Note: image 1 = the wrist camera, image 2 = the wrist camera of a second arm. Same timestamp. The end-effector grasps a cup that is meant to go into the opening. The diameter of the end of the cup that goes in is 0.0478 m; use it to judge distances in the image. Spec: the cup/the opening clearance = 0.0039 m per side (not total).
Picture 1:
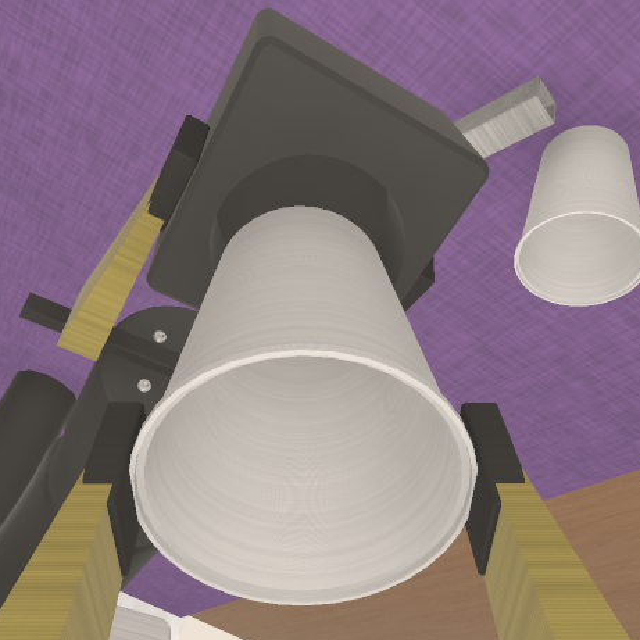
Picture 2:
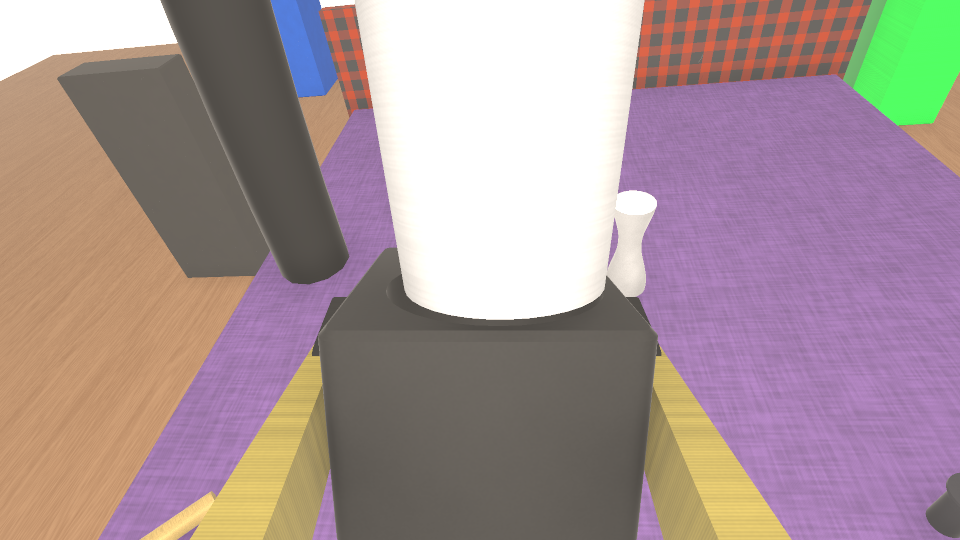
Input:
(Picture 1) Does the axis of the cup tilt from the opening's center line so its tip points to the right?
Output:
yes
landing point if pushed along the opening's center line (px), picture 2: (503, 296)
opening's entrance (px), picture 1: (308, 253)
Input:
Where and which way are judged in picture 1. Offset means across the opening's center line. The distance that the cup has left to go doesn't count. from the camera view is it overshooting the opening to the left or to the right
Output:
to the left
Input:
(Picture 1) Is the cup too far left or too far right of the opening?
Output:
left
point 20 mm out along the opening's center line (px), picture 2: (494, 209)
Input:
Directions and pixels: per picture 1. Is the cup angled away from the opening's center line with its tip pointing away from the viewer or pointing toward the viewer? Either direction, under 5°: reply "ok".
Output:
ok
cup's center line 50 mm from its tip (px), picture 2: (499, 58)
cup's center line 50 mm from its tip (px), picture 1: (301, 388)
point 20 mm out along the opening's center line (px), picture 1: (312, 285)
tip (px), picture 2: (503, 280)
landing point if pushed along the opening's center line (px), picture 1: (299, 280)
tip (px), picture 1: (300, 286)
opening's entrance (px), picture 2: (494, 285)
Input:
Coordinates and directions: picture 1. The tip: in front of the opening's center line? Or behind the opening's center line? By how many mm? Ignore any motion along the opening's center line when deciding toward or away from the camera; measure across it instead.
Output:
behind, 8.1 mm
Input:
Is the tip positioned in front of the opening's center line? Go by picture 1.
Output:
no
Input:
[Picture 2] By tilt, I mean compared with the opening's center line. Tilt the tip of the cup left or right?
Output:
Left
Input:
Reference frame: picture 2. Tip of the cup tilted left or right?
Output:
Right
